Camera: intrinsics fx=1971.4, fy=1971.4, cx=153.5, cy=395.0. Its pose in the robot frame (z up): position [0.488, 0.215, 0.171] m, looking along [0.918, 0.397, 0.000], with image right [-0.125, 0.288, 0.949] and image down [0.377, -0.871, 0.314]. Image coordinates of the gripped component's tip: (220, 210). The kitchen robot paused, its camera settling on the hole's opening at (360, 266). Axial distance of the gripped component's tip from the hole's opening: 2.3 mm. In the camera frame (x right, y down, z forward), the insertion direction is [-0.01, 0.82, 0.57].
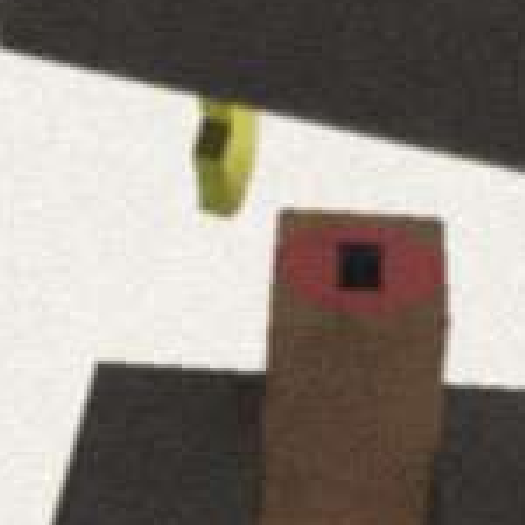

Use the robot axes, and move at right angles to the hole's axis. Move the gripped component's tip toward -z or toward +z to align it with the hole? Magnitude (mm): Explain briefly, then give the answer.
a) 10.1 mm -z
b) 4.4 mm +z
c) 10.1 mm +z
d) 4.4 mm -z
Move to the right ≈ 10.3 mm, along [-0.16, 0.21, 0.96]
Move away from the viewer ≈ -2.9 mm, along [0.53, 0.84, -0.09]
z: 10.3 × 0.96 + -2.9 × -0.09 = 10.1 mm
Answer: c

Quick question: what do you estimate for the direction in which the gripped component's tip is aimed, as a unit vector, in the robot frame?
[0.83, -0.50, 0.24]

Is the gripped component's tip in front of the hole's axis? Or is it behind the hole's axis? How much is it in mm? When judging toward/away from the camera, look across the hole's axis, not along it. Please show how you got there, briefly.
Tip at (220, 210), hole at (360, 266)
Gap along the axis ≈ 2.3 mm
Pushed straight in, it lands at (219, 238)
Its miss has a component of 20.3 px away from the viewer
Scale that way ≈ 6.91 px/mm
Offset = 20.3 / 6.91 = 2.9 mm
Answer: Behind, 2.9 mm

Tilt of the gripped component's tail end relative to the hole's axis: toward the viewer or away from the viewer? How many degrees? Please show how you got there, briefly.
Tip at (220, 210)
10 mm back along its center line: (225, 85)
If it were straight, that would be at (225, 85)
The difference has a component of 0.1 px away from the viewer
At about 6.23 px/mm, that's 0.1 / 6.23 = 0.0 mm
Its tail end leans asin(0.0 / 10) = 0° that way
Answer: 0 degrees

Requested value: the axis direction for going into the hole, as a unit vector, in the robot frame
[0.83, -0.50, 0.25]

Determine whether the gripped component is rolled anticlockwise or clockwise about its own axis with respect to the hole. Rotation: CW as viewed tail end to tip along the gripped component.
Clockwise

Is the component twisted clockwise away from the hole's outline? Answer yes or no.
Yes

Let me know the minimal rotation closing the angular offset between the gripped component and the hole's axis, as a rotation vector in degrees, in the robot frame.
[0, 0, 0]

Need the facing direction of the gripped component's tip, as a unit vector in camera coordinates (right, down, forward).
[-0.02, 0.83, 0.56]

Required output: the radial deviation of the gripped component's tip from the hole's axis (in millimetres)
10.7 mm
